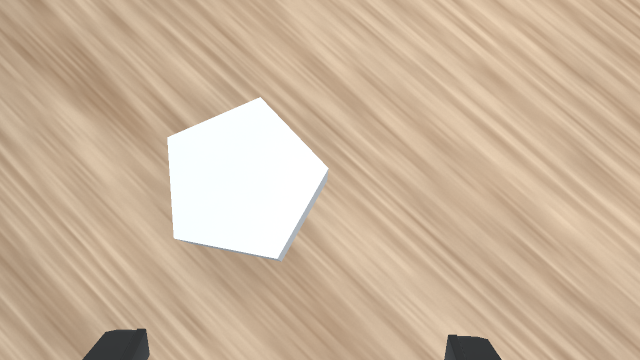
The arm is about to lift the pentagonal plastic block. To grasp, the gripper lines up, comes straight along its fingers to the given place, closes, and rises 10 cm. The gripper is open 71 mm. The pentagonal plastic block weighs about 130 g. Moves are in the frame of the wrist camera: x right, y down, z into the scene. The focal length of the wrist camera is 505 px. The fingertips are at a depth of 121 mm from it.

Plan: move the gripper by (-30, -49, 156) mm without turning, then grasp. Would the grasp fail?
Yes
